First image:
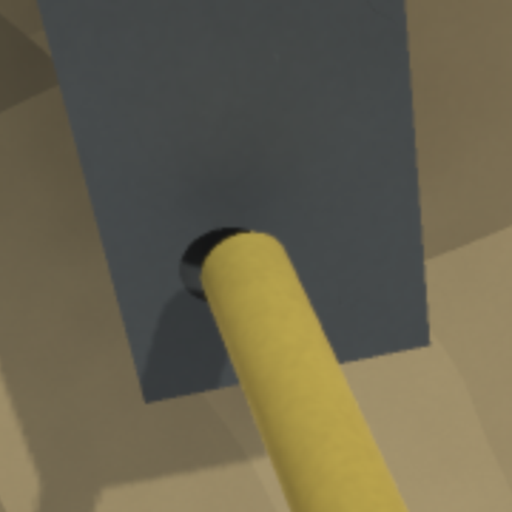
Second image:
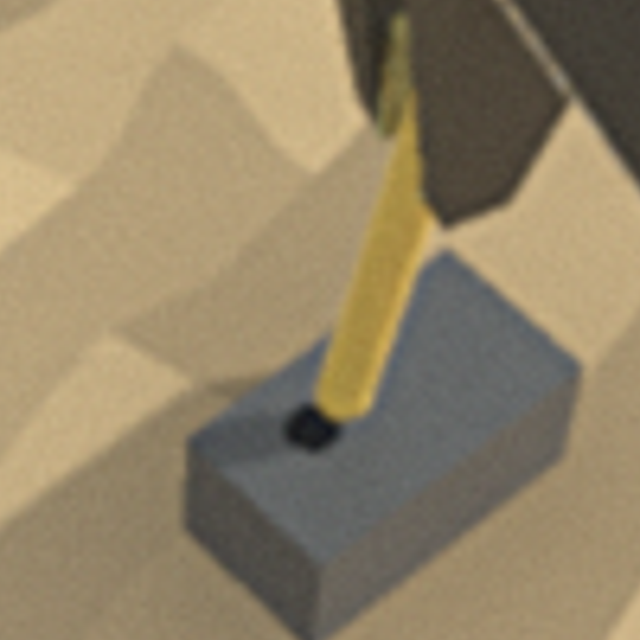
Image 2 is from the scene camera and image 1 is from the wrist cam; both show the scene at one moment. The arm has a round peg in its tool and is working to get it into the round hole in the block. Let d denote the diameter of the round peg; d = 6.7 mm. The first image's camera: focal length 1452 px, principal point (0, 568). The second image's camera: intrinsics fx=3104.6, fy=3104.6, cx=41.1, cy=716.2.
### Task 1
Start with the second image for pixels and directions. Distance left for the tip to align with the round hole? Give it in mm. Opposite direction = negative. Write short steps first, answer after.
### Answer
Tip at (343, 394), round hole at (312, 427)
Gap along the axis ≈ 5.5 mm
Pushed straight in, it lands at (340, 419)
Its miss has a component of 26.8 px right
Scale that way ≈ 8.15 px/mm
Offset = 26.8 / 8.15 = 3.3 mm
Final answer: 3.3
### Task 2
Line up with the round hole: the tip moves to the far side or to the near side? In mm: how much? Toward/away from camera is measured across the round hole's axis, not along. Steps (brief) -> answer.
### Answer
The second image: tip at (343, 394), round hole at (312, 427)
The first image: tip at (244, 270), round hole at (225, 266)
Let g be the gap along the axis, d the offset away from the second image's camera, and s the offset to the right in the second image
s ≈ 3.3 mm
In the second image it looks 4.4 mm out along the axis: 0.56 g + 0.83 d - 0.01 s = 4.4
In the first image it looks 0.6 mm out along the axis: 0.6 g - 0.59 d - 0.54 s = 0.6
Solving: g = 5.5 mm, d = 1.6 mm
Final answer: near side, 1.6 mm
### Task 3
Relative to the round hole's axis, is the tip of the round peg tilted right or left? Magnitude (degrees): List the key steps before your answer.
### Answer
Tip at (343, 394)
30 mm back along its center line: (386, 265)
If it were straight, that would be at (361, 243)
The difference has a component of 27.5 px right
At about 8.89 px/mm, that's 27.5 / 8.89 = 3.1 mm
Its back end leans asin(3.1 / 30) = 6° that way, so its tip points left
Final answer: left, 6°
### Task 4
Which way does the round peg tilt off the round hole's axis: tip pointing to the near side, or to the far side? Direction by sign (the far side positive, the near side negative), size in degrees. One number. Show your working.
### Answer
Tip at (343, 394)
30 mm back along its center line: (386, 265)
If it were straight, that would be at (361, 243)
The difference has a component of 18.3 px to the near side
At about 7.13 px/mm, that's 18.3 / 7.13 = 2.6 mm
Its back end leans asin(2.6 / 30) = 5° that way, so its tip points to the far side
Final answer: 5
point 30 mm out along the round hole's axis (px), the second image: (327, 281)
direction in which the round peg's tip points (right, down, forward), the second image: [-0.07, 0.39, 0.92]
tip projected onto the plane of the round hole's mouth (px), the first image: (236, 228)
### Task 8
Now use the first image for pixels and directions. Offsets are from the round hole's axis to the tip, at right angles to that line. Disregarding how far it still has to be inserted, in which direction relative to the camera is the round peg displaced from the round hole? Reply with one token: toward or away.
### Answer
toward
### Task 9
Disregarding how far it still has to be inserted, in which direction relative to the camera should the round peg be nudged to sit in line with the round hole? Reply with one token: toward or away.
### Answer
away
